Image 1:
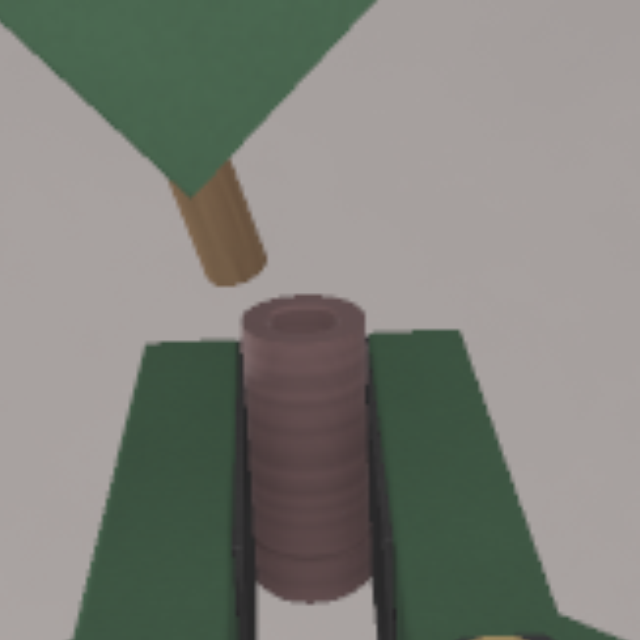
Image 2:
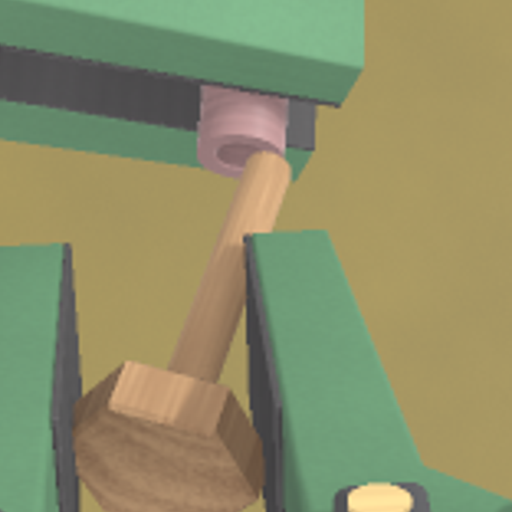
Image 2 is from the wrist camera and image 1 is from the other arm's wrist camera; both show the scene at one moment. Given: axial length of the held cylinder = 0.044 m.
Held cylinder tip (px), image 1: [236, 266]
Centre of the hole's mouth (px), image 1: [303, 318]
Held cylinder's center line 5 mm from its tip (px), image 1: [217, 217]
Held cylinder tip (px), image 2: [268, 169]
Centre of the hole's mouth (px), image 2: [240, 157]
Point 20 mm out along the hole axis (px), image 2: [227, 316]
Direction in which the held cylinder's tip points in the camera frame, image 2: [0.25, -0.71, 0.66]
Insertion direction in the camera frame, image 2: [0.07, -0.91, 0.42]
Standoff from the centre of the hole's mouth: 4 mm
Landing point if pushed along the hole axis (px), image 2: [270, 139]
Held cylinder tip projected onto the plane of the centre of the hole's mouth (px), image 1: [238, 310]

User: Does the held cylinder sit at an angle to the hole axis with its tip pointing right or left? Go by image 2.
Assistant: Right

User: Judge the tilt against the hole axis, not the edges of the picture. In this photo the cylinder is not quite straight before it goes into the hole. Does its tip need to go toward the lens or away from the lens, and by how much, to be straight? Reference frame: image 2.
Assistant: Toward the lens, 17.5°

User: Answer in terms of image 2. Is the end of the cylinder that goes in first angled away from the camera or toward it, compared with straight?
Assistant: away

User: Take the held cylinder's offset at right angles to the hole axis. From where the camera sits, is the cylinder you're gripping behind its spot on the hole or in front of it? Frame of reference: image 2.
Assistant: In front

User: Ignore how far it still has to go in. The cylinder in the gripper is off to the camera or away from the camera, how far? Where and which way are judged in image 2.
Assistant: To the camera, 5 mm.
